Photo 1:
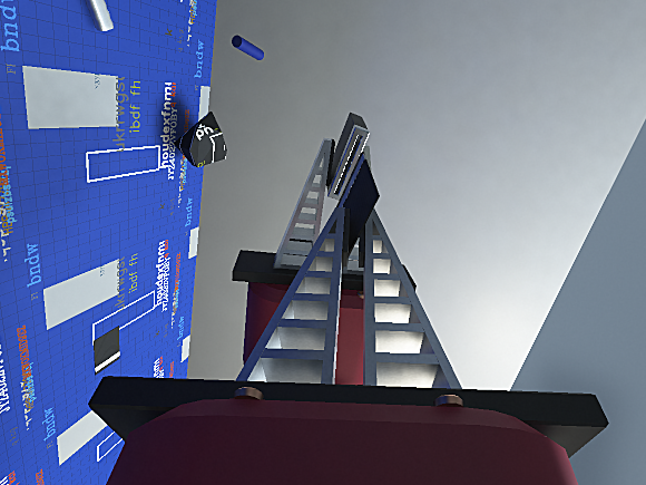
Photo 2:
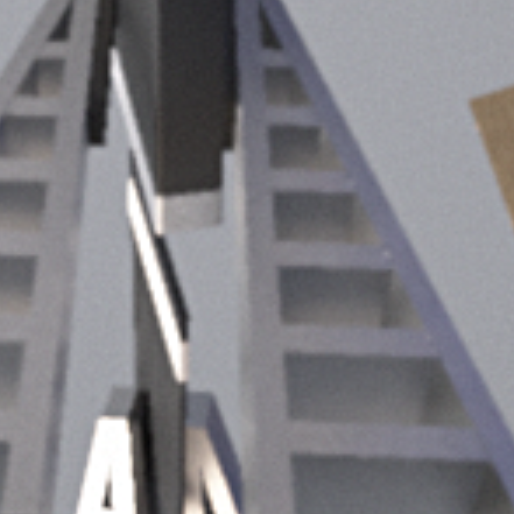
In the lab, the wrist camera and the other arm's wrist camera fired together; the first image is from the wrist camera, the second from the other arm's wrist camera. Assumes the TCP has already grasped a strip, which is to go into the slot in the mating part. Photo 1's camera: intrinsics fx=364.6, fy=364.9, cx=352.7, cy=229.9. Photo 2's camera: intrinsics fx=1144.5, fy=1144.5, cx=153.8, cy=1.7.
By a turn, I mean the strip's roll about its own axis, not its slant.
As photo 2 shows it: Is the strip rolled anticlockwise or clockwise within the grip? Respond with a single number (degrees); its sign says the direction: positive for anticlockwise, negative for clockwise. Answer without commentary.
22.2
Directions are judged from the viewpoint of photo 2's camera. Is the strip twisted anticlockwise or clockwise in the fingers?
anticlockwise
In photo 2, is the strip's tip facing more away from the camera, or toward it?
toward
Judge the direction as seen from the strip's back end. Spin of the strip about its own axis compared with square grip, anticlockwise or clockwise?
clockwise
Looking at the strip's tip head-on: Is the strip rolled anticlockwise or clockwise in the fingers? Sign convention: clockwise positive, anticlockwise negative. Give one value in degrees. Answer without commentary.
-22.2
